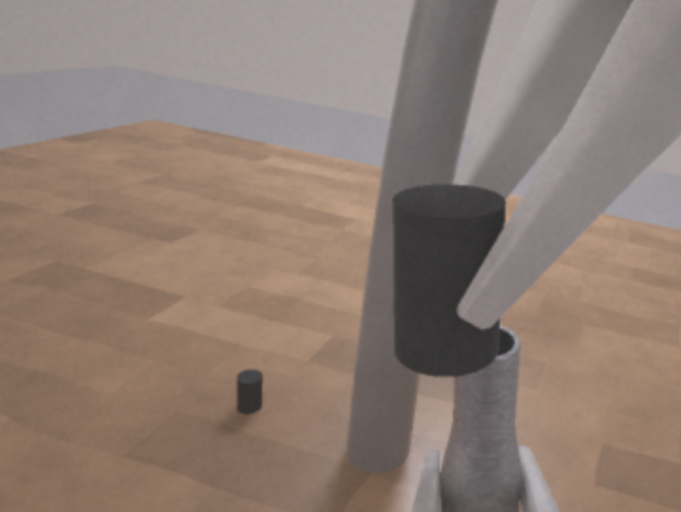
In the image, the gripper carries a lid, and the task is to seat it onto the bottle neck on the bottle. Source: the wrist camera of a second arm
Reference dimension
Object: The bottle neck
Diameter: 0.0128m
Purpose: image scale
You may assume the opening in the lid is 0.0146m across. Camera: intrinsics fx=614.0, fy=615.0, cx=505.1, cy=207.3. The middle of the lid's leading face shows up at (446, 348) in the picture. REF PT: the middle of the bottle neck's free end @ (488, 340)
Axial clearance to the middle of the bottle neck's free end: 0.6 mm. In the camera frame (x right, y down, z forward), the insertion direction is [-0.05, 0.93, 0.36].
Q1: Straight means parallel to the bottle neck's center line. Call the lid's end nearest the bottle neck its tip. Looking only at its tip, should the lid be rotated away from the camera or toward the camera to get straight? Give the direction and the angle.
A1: Away from the camera, 3°
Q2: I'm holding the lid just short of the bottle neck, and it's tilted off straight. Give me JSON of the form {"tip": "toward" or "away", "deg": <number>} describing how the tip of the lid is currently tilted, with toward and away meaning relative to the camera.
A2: {"tip": "toward", "deg": 3}
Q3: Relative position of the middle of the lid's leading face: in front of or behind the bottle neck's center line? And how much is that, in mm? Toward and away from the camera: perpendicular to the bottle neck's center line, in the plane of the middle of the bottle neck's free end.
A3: In front, 3.9 mm
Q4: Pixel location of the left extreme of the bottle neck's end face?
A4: (455, 340)
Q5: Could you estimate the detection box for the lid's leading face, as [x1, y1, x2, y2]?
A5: [394, 323, 498, 378]
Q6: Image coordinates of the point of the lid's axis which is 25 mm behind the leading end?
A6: (449, 222)
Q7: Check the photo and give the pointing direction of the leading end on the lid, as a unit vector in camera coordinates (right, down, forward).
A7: [-0.05, 0.95, 0.31]
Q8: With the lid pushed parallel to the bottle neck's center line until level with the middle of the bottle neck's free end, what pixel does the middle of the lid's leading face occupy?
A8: (446, 351)
